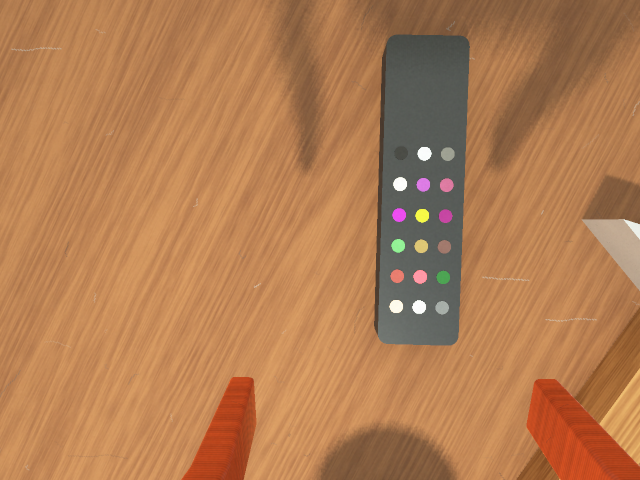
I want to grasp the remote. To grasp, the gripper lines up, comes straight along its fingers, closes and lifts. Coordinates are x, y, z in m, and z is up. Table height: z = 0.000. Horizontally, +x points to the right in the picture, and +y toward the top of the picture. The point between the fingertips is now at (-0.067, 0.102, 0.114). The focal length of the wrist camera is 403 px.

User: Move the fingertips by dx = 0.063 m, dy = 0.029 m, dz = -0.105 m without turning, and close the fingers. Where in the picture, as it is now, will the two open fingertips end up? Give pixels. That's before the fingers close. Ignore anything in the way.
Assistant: (405, 265) and (551, 266)

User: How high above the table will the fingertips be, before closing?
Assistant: 0.009 m

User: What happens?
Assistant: A finger hits the remote on the way in.

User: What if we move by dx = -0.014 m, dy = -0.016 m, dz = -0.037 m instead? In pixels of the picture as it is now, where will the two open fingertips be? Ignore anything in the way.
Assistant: (237, 401) and (443, 402)

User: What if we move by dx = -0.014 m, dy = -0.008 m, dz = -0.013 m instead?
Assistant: (217, 408) and (463, 410)
